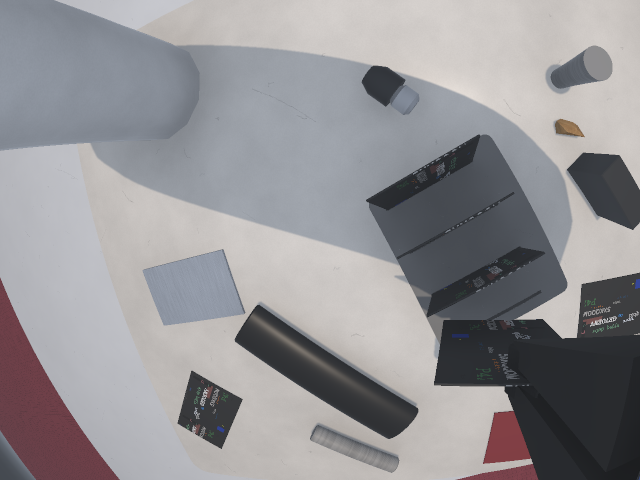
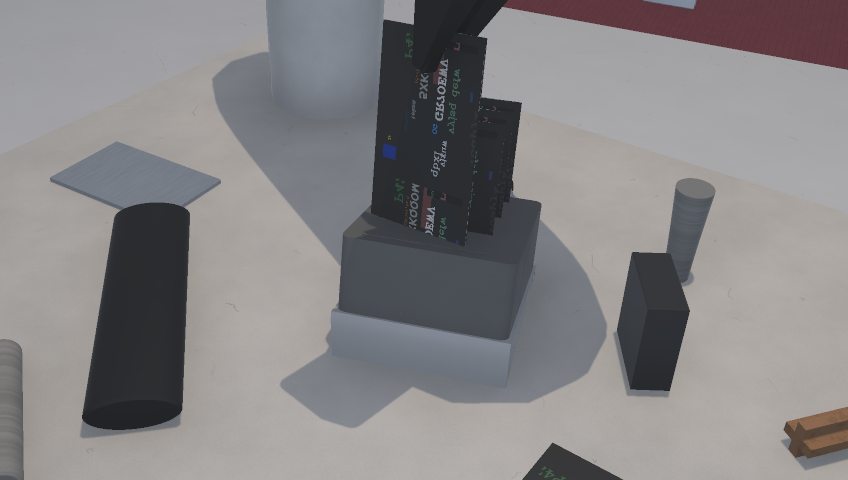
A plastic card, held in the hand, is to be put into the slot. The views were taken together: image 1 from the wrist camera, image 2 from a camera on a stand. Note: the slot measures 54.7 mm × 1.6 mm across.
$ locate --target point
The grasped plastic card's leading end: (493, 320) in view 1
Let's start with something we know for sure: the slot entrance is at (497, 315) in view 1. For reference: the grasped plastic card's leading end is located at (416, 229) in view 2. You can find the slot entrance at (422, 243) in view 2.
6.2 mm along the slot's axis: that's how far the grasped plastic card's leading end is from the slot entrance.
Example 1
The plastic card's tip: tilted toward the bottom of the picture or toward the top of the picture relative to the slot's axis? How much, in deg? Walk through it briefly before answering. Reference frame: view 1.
Tip at (493, 320)
50 mm back along its center line: (506, 349)
If it were straight, that would be at (508, 350)
The difference has a component of 0.6 px toward the top of the picture
At about 2.44 px/mm, that's 0.6 / 2.44 = 0.2 mm
Its tail end leans asin(0.2 / 50) = 0° that way
So: 0 deg

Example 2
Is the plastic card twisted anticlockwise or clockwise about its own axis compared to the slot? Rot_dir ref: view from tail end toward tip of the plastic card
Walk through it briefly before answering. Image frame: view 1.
Across its tip, its midline runs from (446, 320) to (540, 319)
Matched to the slot, that would run from (450, 342) to (536, 297)
So it's rolled about 27° clockwise
So: Clockwise

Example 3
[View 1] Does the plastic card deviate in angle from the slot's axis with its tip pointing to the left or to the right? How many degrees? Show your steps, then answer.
Tip at (493, 320)
50 mm back along its center line: (506, 349)
If it were straight, that would be at (508, 350)
The difference has a component of 1.8 px to the left
At about 2.43 px/mm, that's 1.8 / 2.43 = 0.7 mm
Its tail end leans asin(0.7 / 50) = 1° that way, so its tip points to the right
So: 1 deg right
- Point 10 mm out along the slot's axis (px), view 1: (499, 319)
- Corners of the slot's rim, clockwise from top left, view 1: (453, 336), (539, 290), (540, 293), (454, 338)
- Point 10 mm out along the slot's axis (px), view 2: (424, 222)
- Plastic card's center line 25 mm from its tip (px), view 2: (421, 174)
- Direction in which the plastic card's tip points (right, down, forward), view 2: [-0.08, 0.94, 0.33]
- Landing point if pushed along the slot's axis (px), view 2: (415, 242)
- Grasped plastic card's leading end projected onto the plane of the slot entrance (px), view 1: (492, 318)

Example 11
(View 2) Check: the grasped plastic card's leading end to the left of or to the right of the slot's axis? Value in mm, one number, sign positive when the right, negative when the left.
-3.0

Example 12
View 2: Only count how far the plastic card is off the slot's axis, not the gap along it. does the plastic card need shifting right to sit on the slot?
yes
